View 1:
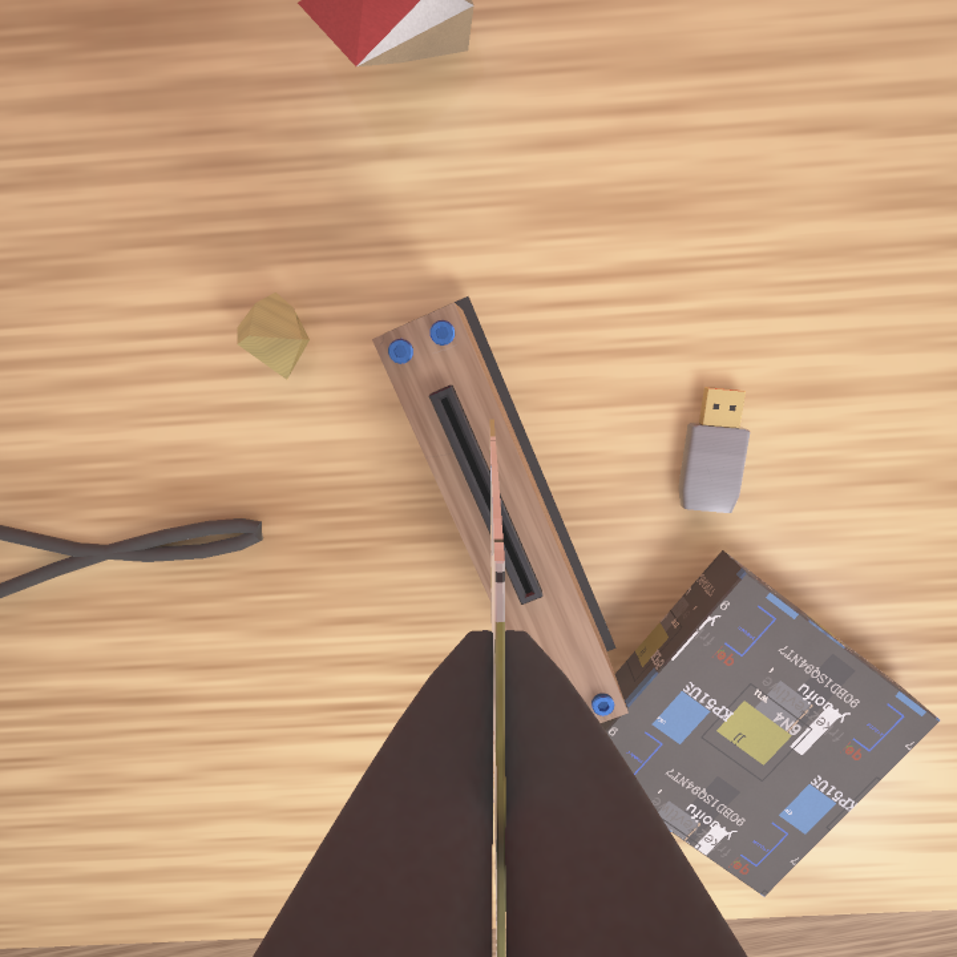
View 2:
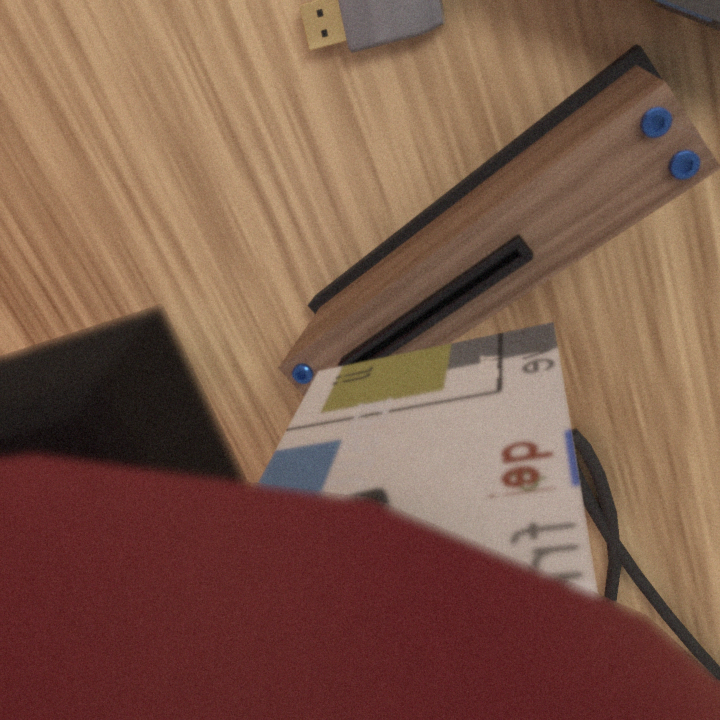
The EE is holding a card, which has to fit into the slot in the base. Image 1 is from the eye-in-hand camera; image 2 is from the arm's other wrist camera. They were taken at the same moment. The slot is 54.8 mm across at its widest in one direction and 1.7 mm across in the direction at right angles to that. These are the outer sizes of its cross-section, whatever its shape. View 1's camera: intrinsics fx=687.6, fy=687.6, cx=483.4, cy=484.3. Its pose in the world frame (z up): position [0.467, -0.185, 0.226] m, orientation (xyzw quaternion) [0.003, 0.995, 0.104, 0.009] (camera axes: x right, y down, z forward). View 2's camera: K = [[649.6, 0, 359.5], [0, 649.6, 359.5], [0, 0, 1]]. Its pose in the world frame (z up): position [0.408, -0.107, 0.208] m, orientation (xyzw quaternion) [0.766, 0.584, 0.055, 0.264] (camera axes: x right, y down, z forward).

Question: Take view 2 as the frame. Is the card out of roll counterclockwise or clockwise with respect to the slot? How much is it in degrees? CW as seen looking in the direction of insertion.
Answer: 23 degrees clockwise
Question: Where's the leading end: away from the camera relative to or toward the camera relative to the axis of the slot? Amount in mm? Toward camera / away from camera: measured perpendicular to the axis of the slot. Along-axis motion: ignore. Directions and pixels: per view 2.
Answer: 3.4 mm toward
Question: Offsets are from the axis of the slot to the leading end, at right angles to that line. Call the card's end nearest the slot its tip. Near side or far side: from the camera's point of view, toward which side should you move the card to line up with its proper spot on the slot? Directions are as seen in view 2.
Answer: Far side
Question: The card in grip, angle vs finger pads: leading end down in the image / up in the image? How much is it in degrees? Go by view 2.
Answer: 1 degree down
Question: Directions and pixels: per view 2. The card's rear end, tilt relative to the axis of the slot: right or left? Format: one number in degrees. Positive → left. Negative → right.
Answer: -1
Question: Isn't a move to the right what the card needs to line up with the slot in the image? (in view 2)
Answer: No
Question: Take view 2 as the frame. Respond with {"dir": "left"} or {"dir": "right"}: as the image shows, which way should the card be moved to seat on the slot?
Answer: {"dir": "left"}
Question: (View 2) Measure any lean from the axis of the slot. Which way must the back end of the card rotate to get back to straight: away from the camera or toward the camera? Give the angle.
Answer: Away from the camera, 2°
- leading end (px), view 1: [492, 541]
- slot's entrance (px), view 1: [487, 499]
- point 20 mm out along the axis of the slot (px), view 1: [486, 519]
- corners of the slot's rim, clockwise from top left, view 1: [441, 402], [447, 399], [531, 590], [525, 592]
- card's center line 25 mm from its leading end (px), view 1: [494, 584]
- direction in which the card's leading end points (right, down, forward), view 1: [0.00, -0.24, 0.97]
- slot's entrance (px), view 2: [427, 316]
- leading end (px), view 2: [429, 349]
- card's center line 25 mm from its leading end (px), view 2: [416, 407]
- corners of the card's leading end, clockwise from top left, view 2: [323, 369], [546, 323], [547, 326], [325, 373]
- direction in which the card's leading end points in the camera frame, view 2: [0.20, -0.45, 0.87]
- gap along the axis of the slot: 23.1 mm
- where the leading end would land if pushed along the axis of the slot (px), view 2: [441, 307]
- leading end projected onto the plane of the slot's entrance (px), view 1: [493, 515]
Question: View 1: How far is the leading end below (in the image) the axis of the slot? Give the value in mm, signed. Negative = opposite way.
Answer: 4.1
